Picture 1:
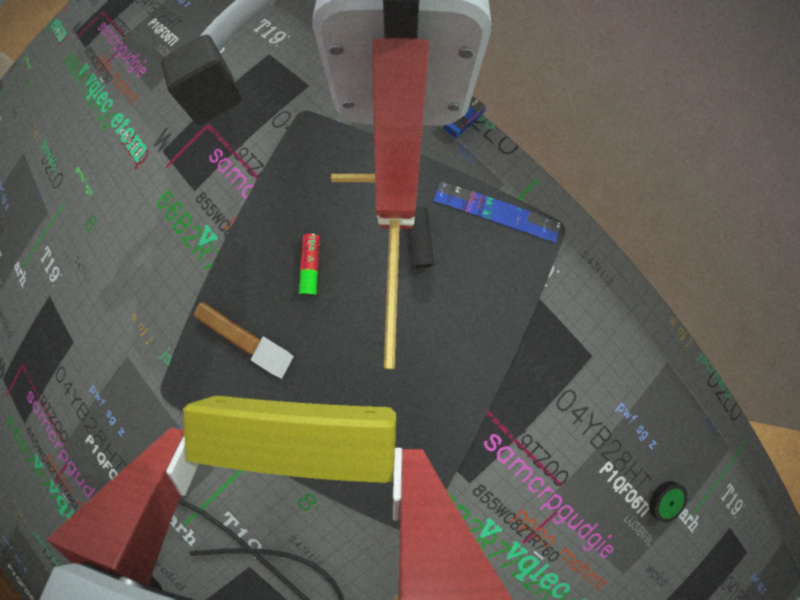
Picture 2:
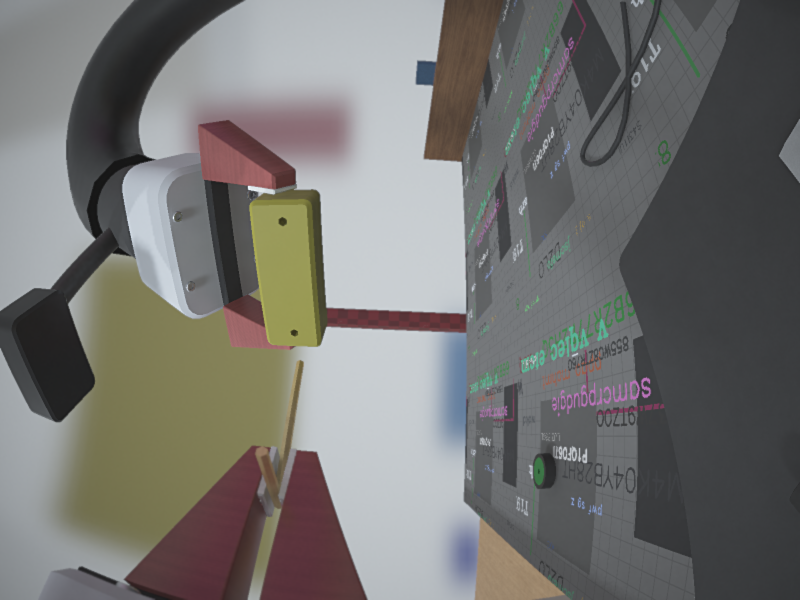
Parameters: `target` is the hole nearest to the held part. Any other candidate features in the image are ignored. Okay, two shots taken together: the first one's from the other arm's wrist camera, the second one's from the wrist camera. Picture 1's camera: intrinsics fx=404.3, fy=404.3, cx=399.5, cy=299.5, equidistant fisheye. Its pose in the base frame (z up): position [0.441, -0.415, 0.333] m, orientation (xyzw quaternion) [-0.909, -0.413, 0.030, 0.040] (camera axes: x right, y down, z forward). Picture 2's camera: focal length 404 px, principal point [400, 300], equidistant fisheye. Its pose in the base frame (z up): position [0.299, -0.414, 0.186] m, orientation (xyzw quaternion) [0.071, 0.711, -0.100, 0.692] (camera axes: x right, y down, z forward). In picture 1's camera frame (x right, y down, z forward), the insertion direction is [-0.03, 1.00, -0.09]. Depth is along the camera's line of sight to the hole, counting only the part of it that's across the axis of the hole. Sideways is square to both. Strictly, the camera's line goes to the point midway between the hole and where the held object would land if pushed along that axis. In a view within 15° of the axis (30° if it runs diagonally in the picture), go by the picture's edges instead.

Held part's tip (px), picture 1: [389, 368]
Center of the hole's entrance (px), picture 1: [369, 412]
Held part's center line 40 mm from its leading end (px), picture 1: [394, 234]
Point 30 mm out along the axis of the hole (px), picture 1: [372, 303]
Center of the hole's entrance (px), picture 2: [294, 333]
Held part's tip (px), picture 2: [300, 362]
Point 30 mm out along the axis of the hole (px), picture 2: [273, 383]
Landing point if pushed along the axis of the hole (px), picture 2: [306, 344]
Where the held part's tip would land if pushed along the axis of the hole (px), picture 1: [388, 409]
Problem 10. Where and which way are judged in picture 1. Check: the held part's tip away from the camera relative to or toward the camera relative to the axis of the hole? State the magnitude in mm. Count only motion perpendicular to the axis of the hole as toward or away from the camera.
Away, 4.2 mm
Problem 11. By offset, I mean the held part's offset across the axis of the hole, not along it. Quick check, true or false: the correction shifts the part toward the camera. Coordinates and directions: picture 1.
True
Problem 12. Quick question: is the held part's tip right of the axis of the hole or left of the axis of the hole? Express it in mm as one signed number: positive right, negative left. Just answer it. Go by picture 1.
5.2
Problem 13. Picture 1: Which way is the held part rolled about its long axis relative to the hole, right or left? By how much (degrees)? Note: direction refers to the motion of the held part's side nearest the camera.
Can't tell exactly from this view: probably between 10° left and 21° right. I'd look again from closer, or from another side.
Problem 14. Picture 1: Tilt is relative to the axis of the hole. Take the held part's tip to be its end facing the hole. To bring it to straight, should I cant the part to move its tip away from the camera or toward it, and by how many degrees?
Tip away from the camera, 6°
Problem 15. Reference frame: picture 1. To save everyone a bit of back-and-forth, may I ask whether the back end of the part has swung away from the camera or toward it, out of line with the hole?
Away
